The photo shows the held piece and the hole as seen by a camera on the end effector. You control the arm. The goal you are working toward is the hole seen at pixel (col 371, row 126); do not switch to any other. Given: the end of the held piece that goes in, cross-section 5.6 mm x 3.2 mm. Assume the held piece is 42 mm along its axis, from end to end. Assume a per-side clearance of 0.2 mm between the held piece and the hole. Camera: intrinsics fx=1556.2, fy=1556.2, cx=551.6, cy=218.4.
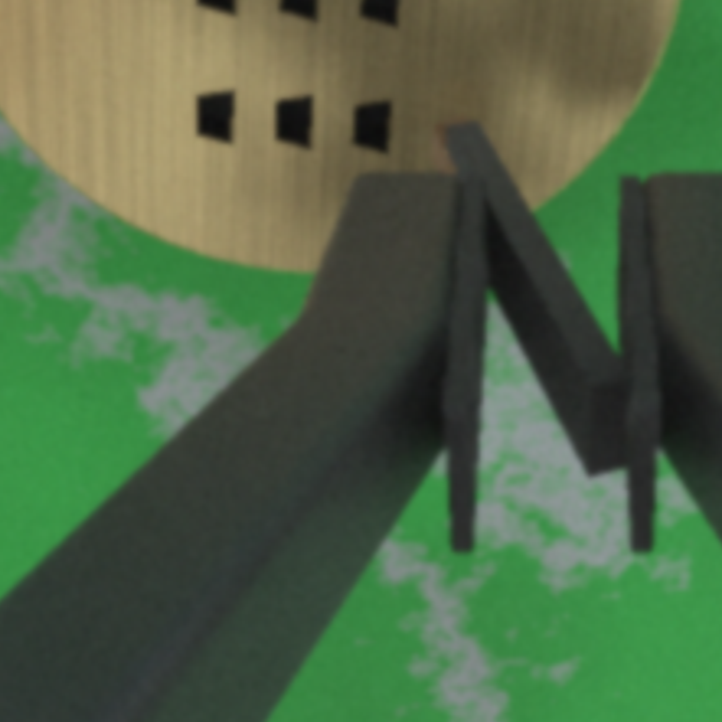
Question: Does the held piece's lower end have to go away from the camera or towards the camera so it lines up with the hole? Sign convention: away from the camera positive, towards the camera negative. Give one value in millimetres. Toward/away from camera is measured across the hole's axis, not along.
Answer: -1
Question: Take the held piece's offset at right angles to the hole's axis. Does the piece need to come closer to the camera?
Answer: Yes.
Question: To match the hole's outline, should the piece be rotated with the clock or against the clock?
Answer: with
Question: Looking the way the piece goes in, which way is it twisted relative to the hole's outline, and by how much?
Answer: Counterclockwise, 7°
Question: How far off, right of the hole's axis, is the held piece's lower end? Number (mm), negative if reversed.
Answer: 7
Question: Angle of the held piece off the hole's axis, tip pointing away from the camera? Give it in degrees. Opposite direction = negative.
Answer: -6
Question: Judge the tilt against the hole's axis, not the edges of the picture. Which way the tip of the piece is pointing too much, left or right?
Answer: It points too much to the left.
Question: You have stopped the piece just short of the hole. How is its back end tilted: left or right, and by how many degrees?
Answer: Right, 14°
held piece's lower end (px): (447, 140)
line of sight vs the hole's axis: 26°
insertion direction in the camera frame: [-0.10, -0.49, 0.86]
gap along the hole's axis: 2 mm
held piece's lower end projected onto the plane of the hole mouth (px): (447, 131)
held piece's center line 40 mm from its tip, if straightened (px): (468, 384)
